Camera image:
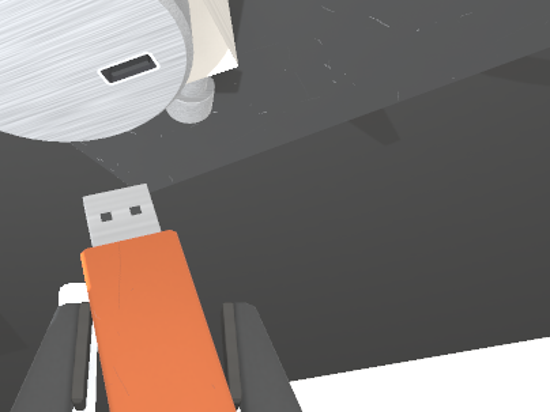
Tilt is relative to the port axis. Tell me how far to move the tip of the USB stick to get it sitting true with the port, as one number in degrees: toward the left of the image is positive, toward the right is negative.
-12°
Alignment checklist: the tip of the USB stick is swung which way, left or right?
left
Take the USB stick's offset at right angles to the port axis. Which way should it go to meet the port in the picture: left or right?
Right
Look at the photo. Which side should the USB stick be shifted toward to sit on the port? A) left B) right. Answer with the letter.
B
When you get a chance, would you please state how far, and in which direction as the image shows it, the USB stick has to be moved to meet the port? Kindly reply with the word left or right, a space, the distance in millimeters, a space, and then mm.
right 2.6 mm
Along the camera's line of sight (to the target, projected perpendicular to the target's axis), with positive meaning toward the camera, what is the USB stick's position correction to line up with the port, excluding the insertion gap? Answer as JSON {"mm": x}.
{"mm": -5.0}
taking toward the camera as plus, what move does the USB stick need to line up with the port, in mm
-5.0 mm
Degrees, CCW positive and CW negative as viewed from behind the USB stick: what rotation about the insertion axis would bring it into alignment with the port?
25°
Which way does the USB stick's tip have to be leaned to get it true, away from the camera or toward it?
Toward
